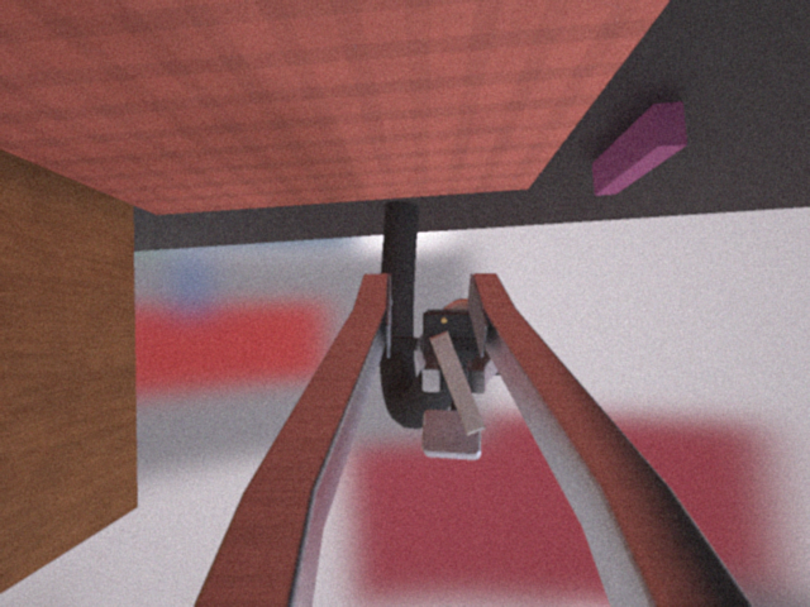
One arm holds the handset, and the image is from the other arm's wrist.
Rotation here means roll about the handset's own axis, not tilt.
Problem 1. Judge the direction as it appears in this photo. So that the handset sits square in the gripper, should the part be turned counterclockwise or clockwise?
Clockwise
